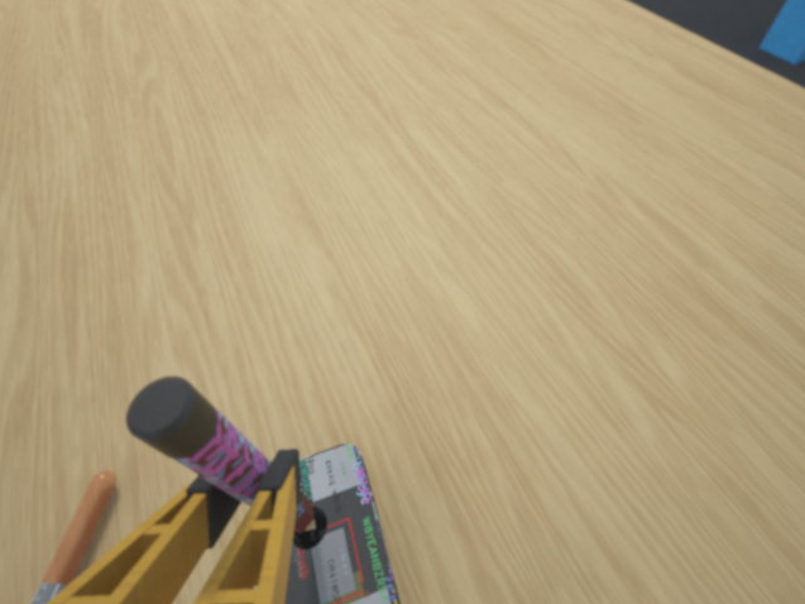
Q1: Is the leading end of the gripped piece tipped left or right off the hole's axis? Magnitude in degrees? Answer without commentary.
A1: right, 1.1°
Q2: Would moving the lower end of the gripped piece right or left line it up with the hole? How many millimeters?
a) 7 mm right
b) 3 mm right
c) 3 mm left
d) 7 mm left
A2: c
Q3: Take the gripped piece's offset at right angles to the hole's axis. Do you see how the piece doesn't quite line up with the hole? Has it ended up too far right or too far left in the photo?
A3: It's ended up too far right.
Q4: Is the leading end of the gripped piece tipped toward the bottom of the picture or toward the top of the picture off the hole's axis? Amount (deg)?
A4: up, 0.4°
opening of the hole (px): (308, 526)
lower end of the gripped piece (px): (313, 526)
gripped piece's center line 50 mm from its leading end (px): (281, 501)
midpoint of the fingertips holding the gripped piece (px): (259, 476)
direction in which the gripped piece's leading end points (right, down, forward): [0.01, 0.64, 0.77]
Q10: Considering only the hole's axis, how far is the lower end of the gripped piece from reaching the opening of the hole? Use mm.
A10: Unclear when looking along the axis: roughly 0 to 12 mm. A look from the side would settle it.
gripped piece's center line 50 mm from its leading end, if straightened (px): (284, 499)
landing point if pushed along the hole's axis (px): (314, 527)
